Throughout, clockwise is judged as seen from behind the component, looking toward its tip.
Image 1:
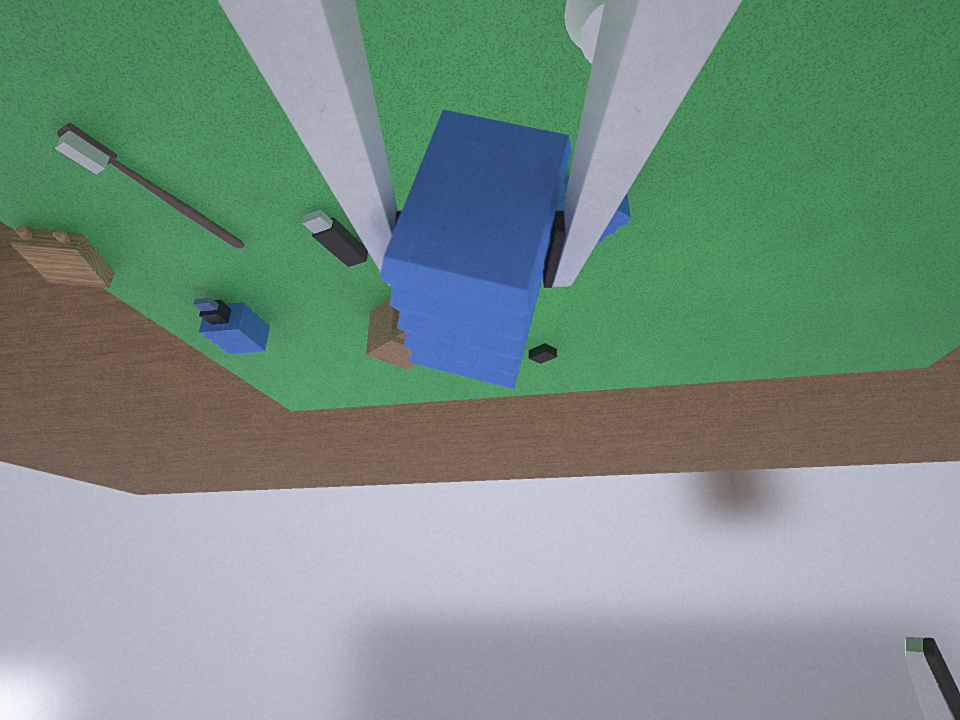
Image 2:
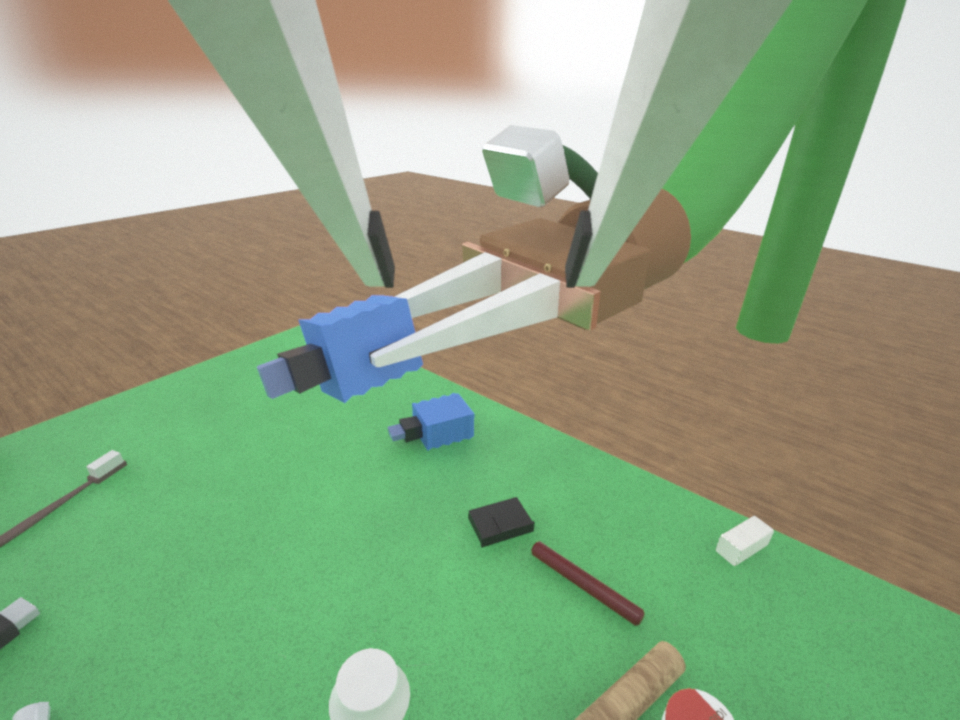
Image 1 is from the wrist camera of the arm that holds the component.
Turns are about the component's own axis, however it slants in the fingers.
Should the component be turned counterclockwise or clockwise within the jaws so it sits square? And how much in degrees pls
counterclockwise, 15°

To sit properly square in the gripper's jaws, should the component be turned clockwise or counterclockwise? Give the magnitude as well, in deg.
counterclockwise, 15°
